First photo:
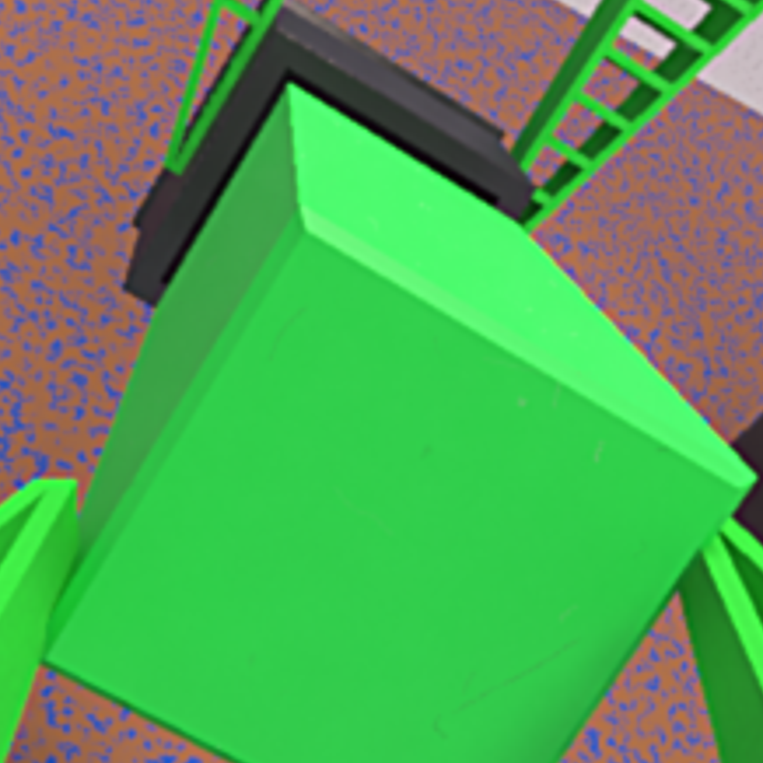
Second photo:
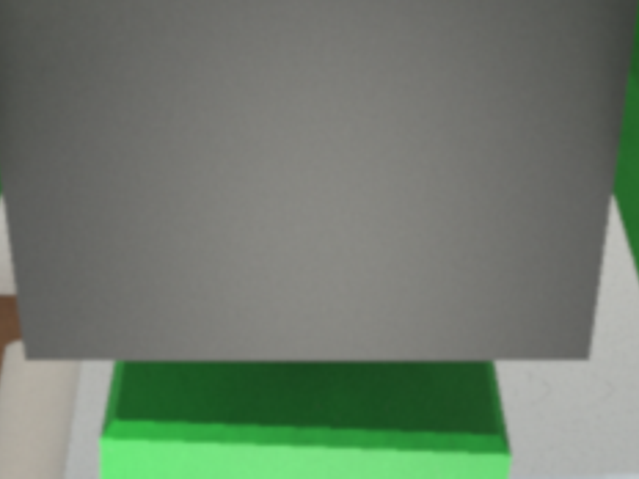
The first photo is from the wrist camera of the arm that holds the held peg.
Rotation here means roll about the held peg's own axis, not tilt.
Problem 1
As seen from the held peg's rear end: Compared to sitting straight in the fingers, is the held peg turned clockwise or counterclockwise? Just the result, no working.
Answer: clockwise
